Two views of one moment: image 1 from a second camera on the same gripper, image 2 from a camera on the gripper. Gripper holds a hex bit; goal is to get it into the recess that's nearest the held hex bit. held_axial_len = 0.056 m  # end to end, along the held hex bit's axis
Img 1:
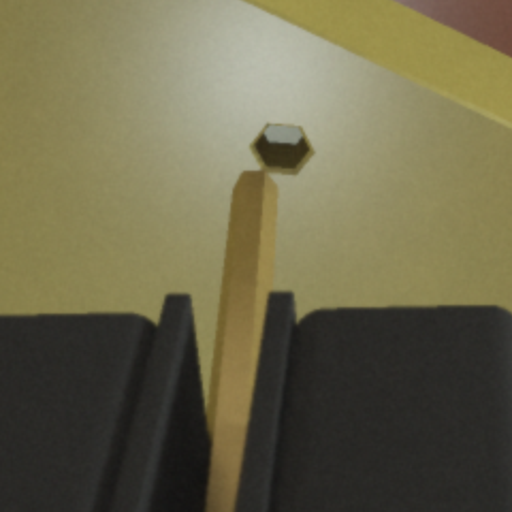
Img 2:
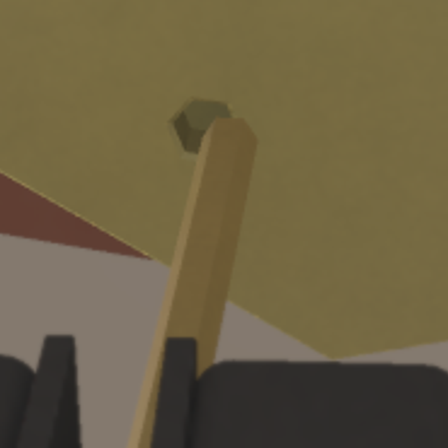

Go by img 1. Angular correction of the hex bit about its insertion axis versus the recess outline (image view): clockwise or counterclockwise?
clockwise

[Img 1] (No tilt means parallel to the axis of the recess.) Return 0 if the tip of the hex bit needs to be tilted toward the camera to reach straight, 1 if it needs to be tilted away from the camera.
0

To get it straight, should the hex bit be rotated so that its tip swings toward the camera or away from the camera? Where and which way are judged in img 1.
Toward the camera

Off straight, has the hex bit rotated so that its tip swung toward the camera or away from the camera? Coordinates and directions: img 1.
Away from the camera

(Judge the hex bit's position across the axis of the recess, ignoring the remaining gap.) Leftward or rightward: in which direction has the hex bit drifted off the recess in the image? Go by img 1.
Leftward

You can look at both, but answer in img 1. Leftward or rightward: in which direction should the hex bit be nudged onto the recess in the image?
Rightward

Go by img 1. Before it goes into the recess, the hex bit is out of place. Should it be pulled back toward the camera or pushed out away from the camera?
Pulled back

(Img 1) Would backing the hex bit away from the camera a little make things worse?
Yes

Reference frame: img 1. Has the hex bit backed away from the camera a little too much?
Yes
